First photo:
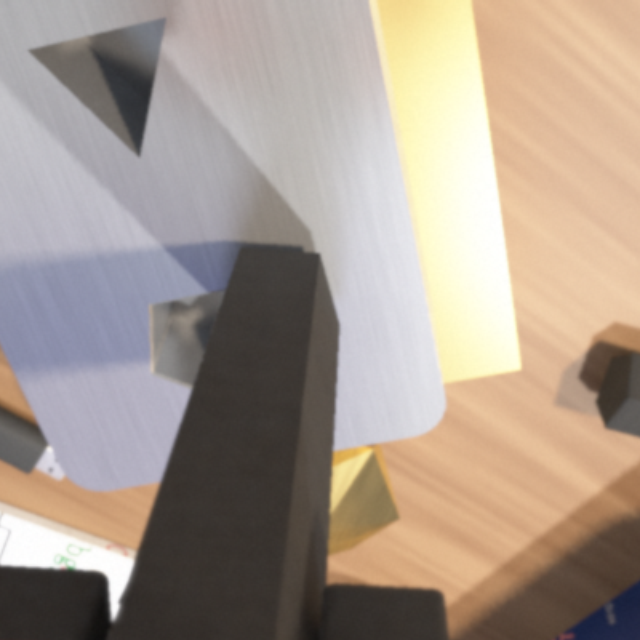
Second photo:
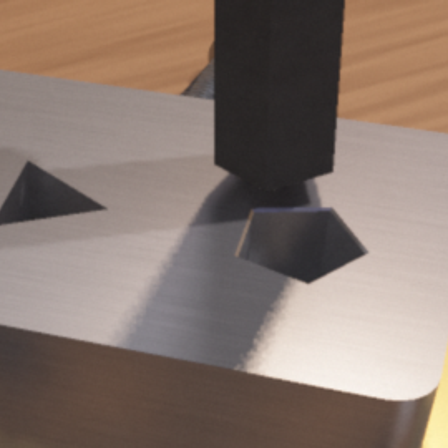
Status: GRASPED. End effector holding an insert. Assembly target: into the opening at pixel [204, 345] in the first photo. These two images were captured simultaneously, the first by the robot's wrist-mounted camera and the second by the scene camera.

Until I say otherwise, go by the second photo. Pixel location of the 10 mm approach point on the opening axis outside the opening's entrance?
(307, 184)
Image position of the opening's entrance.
(299, 241)
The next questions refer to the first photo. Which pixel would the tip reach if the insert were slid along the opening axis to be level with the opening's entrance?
(280, 288)
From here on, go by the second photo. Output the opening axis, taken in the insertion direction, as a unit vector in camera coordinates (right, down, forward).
[0.04, 0.68, 0.73]
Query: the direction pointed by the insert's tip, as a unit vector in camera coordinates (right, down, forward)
[0.12, 0.71, 0.70]
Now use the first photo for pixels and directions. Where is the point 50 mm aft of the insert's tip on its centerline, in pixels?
(242, 482)
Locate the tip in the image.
(278, 300)
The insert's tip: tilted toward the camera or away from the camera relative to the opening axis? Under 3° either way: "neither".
away
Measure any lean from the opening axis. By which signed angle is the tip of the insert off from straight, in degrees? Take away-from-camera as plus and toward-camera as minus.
+5°
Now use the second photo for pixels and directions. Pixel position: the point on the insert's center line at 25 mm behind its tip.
(281, 4)
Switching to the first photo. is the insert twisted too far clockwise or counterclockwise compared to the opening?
clockwise
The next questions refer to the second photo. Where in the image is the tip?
(275, 159)
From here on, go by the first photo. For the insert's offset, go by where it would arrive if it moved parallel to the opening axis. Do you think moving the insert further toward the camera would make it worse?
Yes
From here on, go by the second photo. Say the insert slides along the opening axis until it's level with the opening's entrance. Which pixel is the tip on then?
(273, 182)
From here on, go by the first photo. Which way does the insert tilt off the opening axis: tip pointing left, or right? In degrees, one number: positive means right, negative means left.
1
